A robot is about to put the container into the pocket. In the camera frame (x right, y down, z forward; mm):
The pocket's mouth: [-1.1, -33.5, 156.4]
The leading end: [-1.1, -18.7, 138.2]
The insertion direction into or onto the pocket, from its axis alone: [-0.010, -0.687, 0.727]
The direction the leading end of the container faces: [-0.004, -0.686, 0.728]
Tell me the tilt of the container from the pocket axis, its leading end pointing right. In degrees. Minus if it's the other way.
0

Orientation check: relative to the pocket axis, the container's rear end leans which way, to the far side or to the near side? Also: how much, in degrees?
0°

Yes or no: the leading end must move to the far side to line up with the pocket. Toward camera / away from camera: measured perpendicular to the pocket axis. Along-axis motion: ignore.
yes
